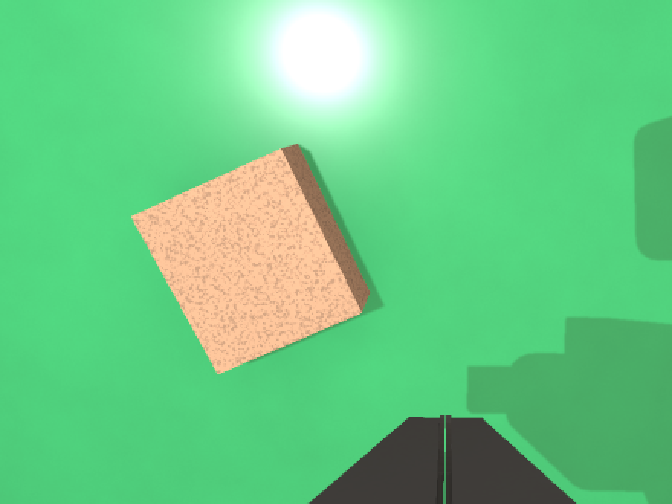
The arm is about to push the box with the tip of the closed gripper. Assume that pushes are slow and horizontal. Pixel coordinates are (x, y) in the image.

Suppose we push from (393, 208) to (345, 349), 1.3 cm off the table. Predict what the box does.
It slides, and turns clockwise by about 25° (seen from above).
